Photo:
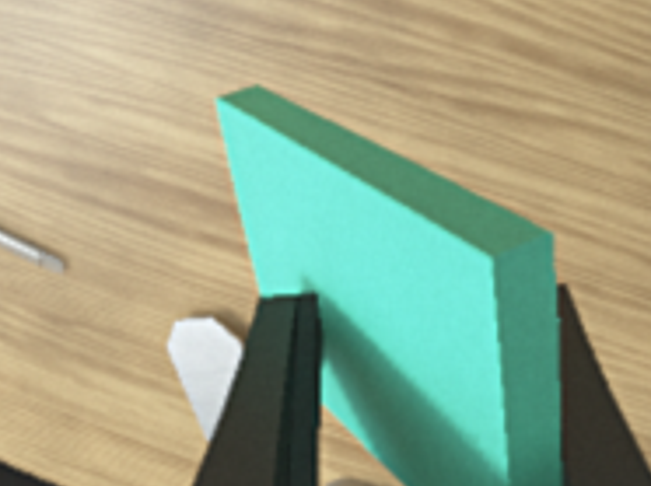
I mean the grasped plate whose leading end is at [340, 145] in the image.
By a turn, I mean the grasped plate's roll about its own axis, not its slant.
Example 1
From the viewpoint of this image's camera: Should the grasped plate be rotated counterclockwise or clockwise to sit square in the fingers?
Clockwise

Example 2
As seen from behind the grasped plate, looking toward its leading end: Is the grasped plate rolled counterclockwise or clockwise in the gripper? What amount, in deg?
Clockwise, 32.0 degrees
